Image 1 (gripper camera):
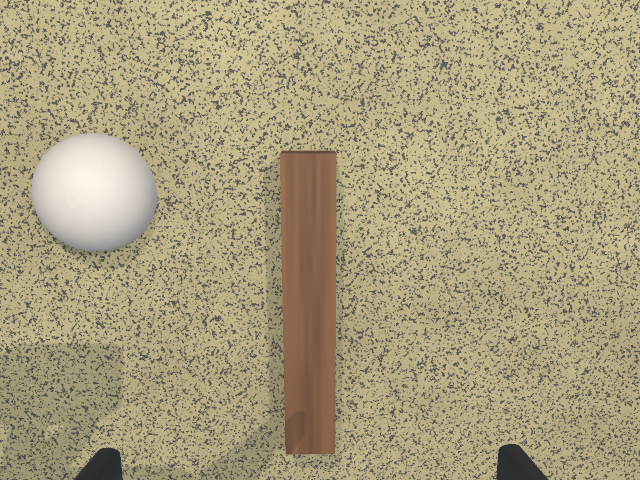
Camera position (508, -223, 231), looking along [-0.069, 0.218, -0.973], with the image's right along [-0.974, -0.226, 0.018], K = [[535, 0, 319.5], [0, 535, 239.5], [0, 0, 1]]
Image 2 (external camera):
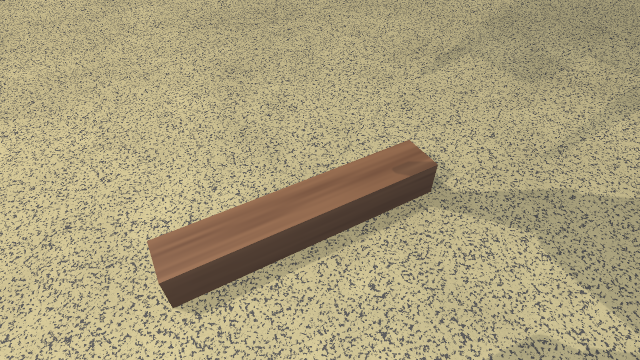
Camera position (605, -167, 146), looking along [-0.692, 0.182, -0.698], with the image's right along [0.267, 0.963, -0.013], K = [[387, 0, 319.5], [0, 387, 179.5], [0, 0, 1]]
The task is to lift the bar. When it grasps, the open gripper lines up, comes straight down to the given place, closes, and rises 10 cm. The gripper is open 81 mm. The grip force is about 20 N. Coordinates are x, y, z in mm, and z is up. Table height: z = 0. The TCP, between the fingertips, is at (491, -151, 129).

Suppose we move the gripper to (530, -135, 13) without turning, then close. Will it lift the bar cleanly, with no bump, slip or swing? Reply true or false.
false

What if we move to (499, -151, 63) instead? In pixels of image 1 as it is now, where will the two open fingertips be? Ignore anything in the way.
(167, 335) and (408, 334)

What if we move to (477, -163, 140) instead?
(183, 464) and (603, 460)

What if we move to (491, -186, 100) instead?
(181, 274) and (499, 273)

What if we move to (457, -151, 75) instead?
(288, 377) and (541, 375)

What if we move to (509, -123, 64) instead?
(123, 407) and (359, 405)
